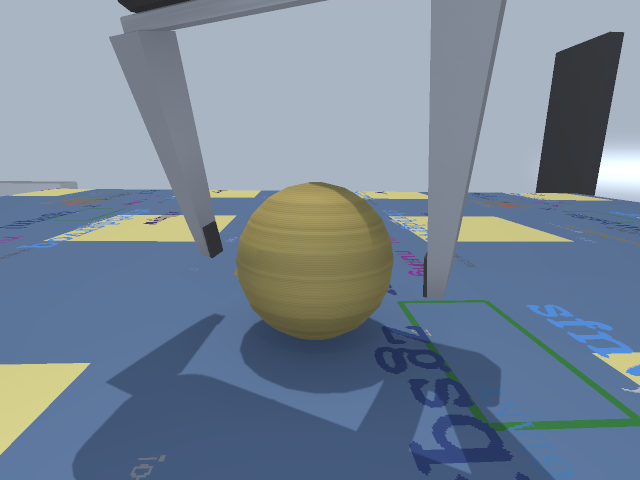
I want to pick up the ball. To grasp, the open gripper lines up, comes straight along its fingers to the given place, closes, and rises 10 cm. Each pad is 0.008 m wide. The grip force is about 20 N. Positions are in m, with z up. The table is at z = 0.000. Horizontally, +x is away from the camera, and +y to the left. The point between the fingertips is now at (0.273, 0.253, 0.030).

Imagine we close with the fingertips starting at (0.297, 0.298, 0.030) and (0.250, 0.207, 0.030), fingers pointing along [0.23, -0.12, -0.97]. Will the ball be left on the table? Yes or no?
No
